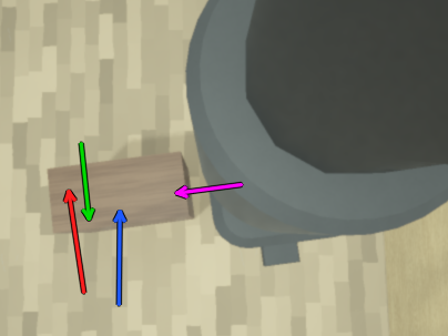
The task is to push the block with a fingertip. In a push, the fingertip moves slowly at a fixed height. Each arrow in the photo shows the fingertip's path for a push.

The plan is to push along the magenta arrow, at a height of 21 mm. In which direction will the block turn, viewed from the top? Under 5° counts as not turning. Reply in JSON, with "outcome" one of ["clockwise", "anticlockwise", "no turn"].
{"outcome": "no turn"}
